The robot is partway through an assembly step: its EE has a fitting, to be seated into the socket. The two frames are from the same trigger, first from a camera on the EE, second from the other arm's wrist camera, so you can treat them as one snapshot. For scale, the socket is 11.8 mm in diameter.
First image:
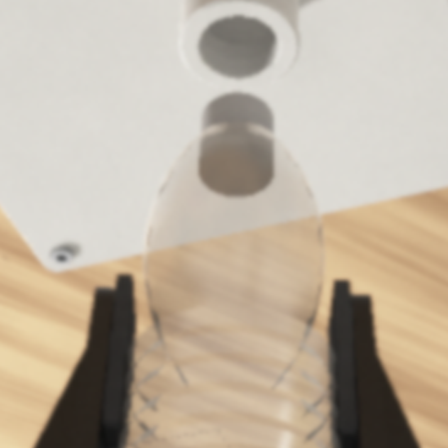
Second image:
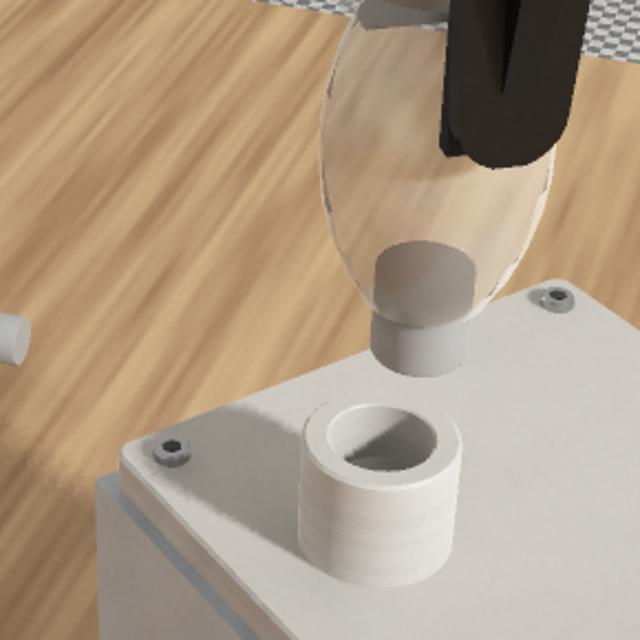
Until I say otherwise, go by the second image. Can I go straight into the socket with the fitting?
Not yet. Move the fitting 3.2 mm left and 1.2 mm towards the camera. Then push it straight in.
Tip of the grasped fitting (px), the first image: [237, 118]
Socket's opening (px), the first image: [239, 47]
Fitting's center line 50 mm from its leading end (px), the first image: [230, 413]
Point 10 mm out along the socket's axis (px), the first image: [237, 94]
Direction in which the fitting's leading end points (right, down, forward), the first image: [0.03, -0.77, 0.63]
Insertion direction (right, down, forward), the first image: [0.03, -0.77, 0.63]
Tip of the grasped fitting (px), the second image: [418, 350]
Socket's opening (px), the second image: [381, 436]
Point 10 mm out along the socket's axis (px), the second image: [387, 363]
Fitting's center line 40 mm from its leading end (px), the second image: [447, 13]
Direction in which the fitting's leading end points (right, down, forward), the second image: [0.00, 0.83, 0.56]
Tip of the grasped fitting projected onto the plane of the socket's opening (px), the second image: [411, 432]
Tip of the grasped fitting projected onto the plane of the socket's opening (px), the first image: [239, 65]
